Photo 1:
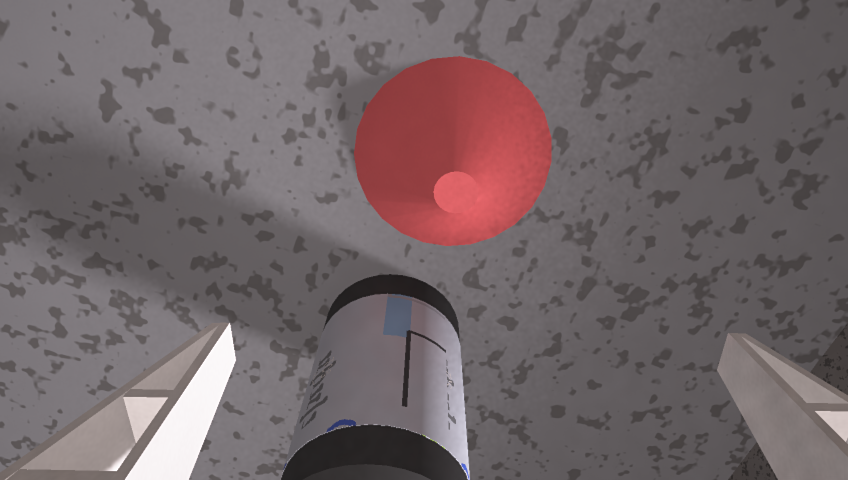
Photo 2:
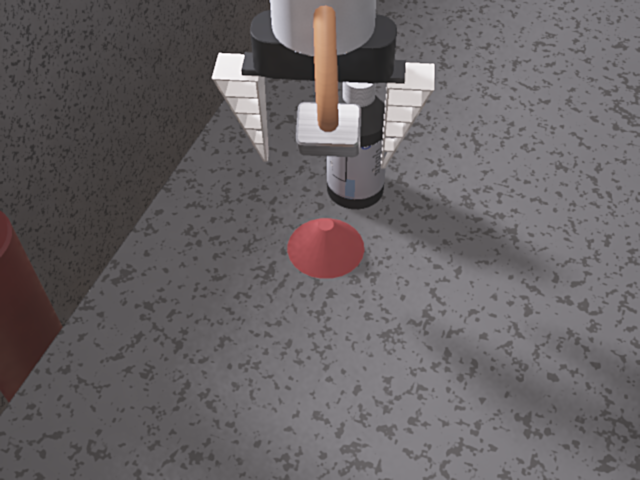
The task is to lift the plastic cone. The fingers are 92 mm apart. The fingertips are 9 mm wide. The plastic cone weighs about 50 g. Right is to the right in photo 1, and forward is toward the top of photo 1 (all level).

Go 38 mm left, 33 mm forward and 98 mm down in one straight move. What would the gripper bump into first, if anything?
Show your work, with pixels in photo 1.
Path of the gripper's tip: (477, 346) to (339, 69)
Height above the table: 115 mm to 17 mm
Nothing is in the way.
Answer: Nothing
